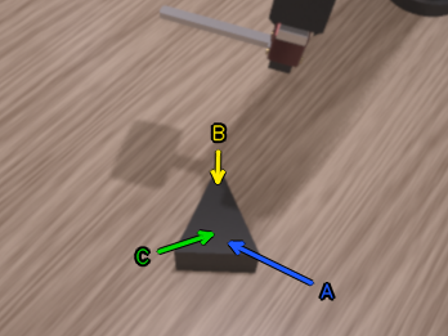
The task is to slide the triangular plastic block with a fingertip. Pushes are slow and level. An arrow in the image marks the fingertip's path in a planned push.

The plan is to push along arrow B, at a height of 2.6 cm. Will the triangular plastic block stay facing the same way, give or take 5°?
Yes
